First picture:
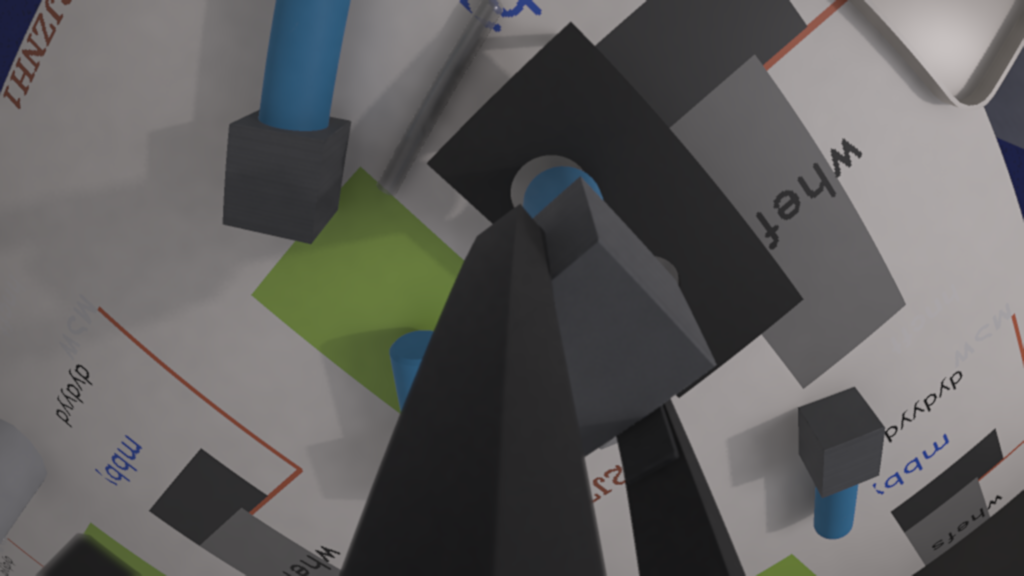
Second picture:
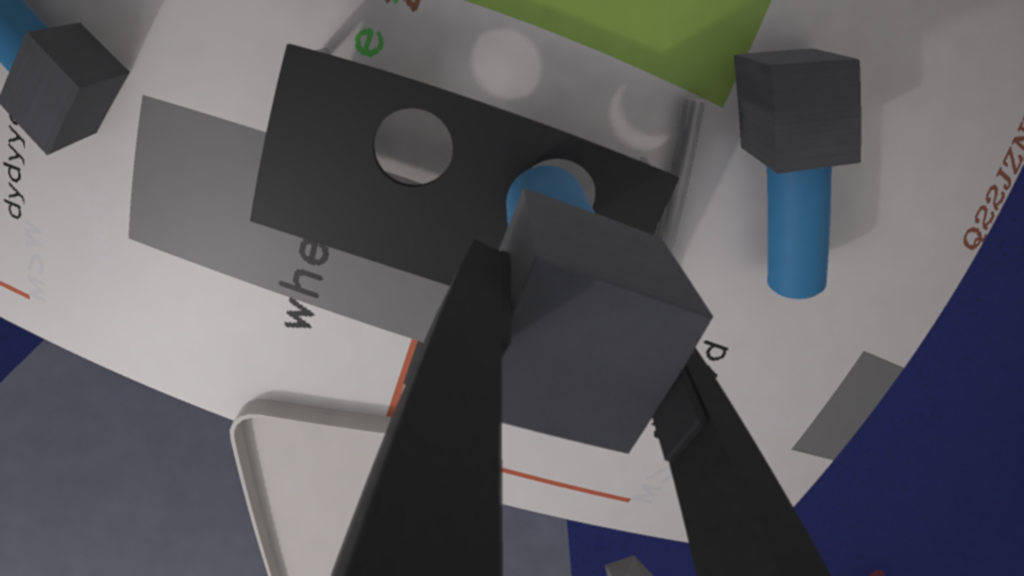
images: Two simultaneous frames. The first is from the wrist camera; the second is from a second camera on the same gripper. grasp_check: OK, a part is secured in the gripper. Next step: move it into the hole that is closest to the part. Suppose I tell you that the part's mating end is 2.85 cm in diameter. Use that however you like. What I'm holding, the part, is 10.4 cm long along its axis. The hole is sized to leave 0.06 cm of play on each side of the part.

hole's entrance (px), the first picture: (550, 194)
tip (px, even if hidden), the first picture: (562, 202)
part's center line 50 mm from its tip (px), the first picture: (571, 257)
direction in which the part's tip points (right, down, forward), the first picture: [0.03, -0.45, 0.89]
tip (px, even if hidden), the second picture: (545, 201)
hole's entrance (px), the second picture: (556, 197)
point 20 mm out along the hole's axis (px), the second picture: (560, 216)
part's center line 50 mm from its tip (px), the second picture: (560, 258)
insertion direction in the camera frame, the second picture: [0.00, -0.46, 0.89]
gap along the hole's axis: 4 mm
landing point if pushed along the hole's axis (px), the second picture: (544, 197)
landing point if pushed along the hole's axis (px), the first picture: (561, 198)
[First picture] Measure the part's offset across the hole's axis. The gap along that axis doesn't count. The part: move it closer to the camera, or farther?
Closer
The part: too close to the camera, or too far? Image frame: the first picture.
Too far
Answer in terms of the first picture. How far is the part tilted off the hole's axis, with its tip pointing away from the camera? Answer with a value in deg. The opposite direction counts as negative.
1
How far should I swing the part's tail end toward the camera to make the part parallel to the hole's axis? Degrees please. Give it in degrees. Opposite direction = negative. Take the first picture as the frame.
-1
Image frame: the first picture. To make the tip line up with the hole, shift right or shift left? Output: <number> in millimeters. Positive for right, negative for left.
-3
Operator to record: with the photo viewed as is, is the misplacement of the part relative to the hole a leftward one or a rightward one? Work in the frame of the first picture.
Rightward
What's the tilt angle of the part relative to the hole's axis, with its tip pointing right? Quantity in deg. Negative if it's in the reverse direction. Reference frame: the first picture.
2
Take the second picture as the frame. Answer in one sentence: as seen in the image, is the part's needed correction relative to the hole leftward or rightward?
Its needed correction is rightward.
